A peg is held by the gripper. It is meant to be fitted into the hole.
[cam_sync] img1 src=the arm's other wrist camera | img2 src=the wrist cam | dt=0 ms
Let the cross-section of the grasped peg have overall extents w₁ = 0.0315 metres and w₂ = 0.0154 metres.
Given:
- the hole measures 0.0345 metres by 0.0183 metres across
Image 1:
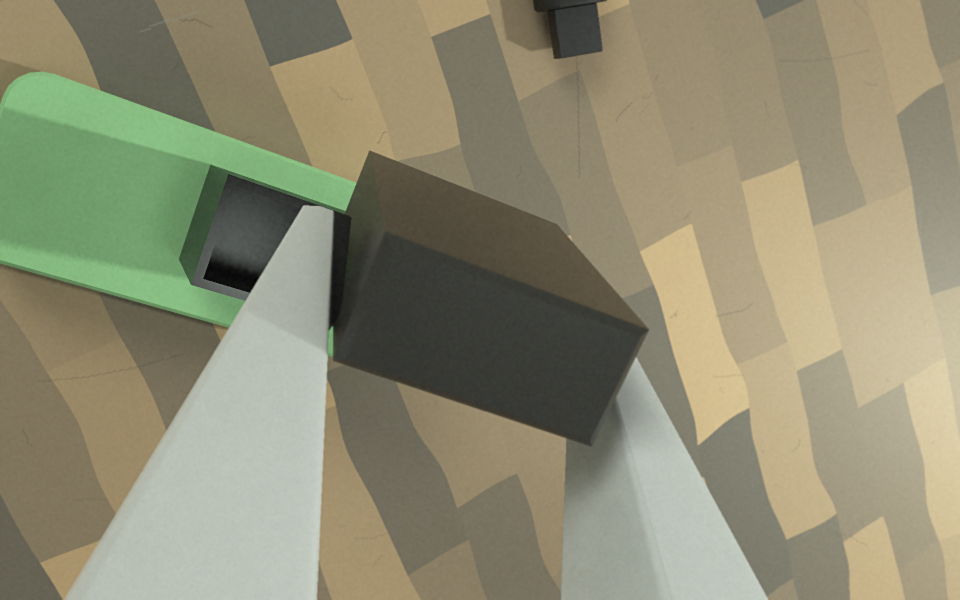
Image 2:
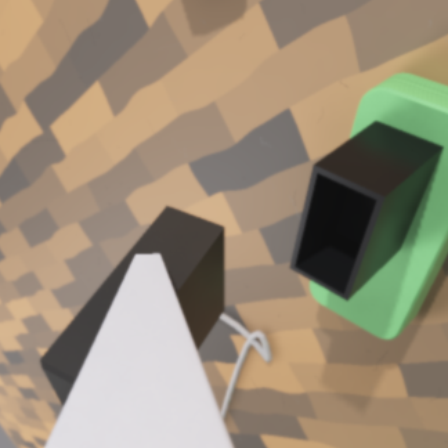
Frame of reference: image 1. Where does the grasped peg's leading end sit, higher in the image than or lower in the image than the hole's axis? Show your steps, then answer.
Leading end at [445, 231], hole at [306, 260]
Gap along the axis ≈ 42.5 mm
Pushed straight in, it lands at [376, 206]
Its miss has a component of 50.8 px toward the top of the picture
Scale that way ≈ 5.1 px/mm
Offset = 50.8 / 5.1 = 10.0 mm
Final answer: higher
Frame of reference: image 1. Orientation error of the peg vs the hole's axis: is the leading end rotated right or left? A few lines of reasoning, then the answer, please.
Leading end at [445, 231]
30 mm back along its center line: [471, 291]
If it were straight, that would be at [520, 259]
The difference has a component of 46.8 px left
At about 7.29 px/mm, that's 46.8 / 7.29 = 6.4 mm
Its tail end leans asin(6.4 / 30) = 12° that way, so its leading end points right
Final answer: right
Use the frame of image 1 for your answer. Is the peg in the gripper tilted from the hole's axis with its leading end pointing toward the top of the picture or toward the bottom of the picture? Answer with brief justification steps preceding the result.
Leading end at [445, 231]
30 mm back along its center line: [471, 291]
If it were straight, that would be at [520, 259]
The difference has a component of 30.3 px toward the bottom of the picture
At about 7.71 px/mm, that's 30.3 / 7.71 = 3.9 mm
Its tail end leans asin(3.9 / 30) = 7° that way, so its leading end points toward the top of the picture
Final answer: up
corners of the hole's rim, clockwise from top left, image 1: [234, 185], [402, 243], [372, 329], [203, 278]
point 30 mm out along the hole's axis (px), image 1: [340, 286]
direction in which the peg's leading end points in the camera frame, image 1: [-0.14, -0.32, 0.94]
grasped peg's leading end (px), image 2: [199, 259]
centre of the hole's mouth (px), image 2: [331, 237]
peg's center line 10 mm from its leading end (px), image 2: [179, 286]
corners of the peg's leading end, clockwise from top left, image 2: [172, 207], [223, 225], [223, 304], [180, 286]
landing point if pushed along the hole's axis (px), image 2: [296, 188]
